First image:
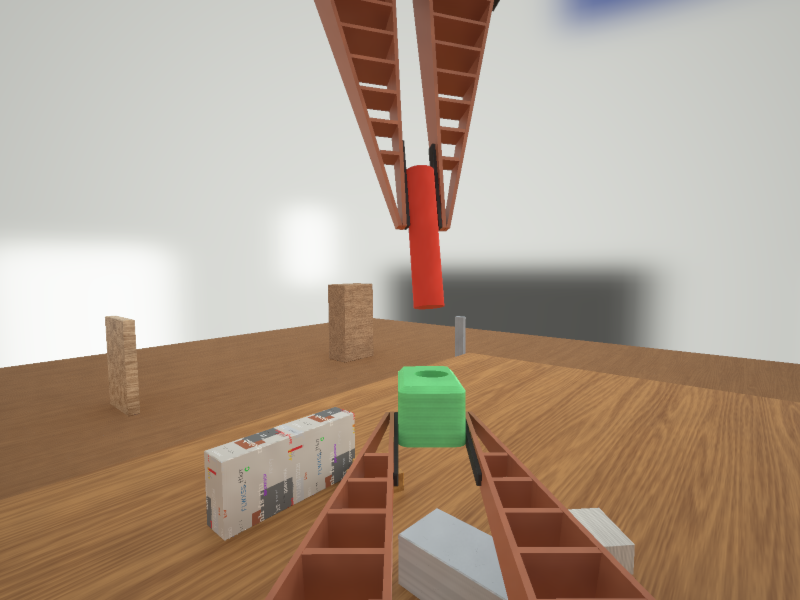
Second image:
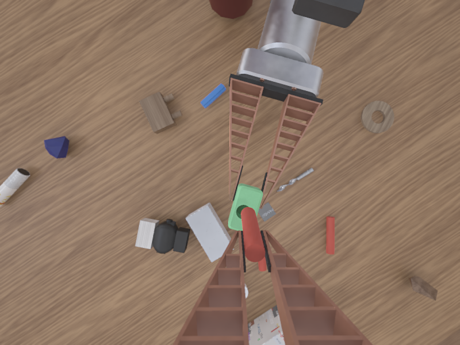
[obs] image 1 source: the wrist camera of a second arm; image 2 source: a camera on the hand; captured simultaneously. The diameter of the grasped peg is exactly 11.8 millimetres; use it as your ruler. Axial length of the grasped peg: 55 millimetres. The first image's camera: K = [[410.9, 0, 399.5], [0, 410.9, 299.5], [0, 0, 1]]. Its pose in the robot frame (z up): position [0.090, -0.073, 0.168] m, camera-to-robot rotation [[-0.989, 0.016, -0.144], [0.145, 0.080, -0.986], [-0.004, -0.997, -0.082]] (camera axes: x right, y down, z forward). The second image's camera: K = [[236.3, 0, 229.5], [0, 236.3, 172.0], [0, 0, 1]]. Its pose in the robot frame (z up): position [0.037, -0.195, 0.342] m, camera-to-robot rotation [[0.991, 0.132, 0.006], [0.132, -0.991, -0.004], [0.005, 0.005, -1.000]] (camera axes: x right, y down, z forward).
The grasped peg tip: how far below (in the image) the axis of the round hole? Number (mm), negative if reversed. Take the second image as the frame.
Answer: -4.8
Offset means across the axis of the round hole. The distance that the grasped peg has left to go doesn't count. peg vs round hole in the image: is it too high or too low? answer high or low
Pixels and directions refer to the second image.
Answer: high
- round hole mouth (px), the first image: (431,373)
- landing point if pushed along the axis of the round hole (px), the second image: (246,206)
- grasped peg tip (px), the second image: (248,213)
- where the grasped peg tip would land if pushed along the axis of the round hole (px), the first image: (429,376)
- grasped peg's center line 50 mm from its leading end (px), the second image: (254,248)
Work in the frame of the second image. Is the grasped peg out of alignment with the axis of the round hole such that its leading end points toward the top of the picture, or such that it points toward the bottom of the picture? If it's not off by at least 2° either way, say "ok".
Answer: up
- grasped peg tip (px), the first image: (429,307)
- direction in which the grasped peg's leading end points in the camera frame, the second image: [0.00, -0.24, 0.97]
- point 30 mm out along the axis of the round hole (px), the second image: (245,220)
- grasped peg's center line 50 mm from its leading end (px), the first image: (420,184)
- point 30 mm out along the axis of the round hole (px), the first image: (431,298)
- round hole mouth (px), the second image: (243,212)
